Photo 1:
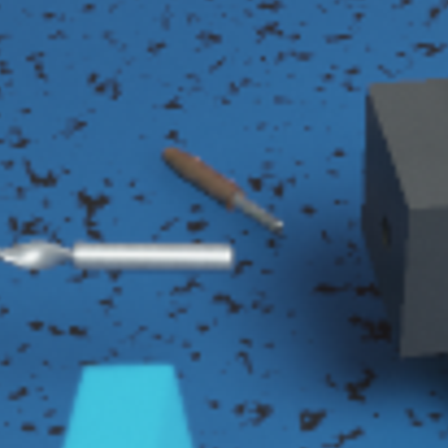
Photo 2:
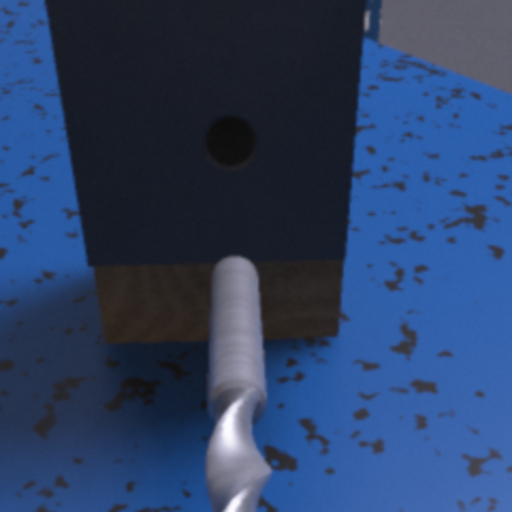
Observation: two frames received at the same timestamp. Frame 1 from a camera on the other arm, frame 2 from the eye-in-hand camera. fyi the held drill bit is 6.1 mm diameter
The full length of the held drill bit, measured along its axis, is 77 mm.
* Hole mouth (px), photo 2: [230, 143]
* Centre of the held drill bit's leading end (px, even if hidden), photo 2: [234, 277]
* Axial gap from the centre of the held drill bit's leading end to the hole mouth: 35 mm
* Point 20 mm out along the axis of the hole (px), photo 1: [299, 242]
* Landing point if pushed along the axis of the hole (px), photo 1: [385, 241]
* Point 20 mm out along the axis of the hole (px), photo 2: [232, 203]
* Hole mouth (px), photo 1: [385, 232]
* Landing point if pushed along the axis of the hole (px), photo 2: [231, 160]
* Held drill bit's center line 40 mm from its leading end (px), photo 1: [46, 256]
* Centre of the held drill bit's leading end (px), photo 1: [231, 258]

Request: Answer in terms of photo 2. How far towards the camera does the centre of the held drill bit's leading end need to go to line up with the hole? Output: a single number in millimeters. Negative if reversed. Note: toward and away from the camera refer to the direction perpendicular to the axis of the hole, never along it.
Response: 3

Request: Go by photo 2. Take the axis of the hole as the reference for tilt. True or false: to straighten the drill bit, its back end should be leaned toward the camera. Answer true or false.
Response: false

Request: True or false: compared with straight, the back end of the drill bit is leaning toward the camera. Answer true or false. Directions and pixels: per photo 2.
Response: true
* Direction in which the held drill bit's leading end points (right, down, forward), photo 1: [0.94, 0.02, 0.35]

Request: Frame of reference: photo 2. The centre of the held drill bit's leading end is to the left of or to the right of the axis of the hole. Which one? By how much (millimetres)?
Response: 0 mm
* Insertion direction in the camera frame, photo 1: [0.96, -0.11, 0.25]
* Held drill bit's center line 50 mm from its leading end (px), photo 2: [239, 498]
